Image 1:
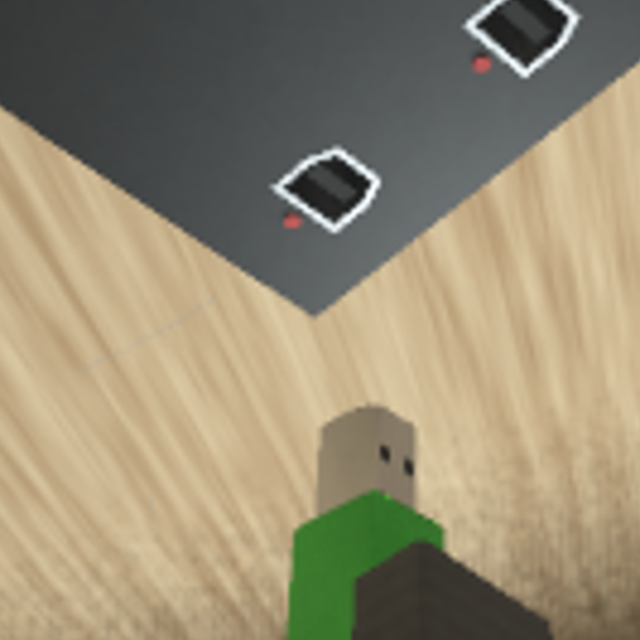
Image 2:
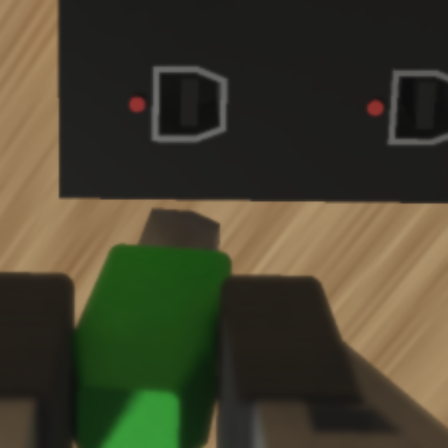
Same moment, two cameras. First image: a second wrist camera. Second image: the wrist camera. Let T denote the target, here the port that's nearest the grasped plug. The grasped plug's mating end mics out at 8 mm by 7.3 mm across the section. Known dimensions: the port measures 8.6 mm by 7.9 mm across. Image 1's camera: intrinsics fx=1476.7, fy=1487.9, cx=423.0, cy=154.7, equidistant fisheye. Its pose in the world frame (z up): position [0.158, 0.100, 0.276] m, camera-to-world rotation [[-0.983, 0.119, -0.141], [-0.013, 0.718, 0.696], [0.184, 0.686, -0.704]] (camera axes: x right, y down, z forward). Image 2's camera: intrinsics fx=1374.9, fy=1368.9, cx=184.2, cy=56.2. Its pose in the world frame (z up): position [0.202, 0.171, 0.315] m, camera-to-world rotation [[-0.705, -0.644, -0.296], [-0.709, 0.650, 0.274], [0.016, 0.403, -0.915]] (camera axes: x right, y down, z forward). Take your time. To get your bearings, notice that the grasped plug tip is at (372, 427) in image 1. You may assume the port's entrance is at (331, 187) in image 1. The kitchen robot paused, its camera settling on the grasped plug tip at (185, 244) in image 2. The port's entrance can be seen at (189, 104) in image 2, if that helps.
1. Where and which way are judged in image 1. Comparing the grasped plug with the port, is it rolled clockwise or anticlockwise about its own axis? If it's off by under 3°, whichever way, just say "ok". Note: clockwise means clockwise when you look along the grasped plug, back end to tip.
ok

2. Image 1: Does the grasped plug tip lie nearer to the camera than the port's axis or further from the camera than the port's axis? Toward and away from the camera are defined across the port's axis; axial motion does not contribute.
further

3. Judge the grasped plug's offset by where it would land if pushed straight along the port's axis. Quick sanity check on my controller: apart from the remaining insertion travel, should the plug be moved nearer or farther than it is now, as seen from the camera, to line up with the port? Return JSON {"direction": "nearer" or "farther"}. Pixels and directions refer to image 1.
{"direction": "nearer"}

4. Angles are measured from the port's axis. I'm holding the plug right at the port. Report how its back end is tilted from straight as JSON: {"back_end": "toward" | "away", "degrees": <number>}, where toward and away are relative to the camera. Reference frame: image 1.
{"back_end": "away", "degrees": 6}

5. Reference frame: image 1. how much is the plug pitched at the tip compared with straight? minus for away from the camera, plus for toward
+6°

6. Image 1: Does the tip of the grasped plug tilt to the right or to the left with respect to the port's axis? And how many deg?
right, 6°

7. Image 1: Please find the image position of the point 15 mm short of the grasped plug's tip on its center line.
(368, 554)

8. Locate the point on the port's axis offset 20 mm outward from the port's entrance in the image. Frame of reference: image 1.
(339, 306)

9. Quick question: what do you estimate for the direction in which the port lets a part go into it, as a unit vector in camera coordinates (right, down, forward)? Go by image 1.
[-0.09, -0.62, 0.78]

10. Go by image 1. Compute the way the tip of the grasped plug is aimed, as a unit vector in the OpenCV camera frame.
[0.01, -0.70, 0.71]

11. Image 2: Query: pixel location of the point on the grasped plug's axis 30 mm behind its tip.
(140, 386)

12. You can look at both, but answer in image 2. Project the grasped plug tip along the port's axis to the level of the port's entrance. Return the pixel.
(180, 139)

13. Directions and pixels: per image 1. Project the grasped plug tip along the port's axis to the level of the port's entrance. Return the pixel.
(354, 213)

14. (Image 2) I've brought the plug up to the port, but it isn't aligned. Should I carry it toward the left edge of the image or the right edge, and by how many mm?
The right edge, 1.5 mm
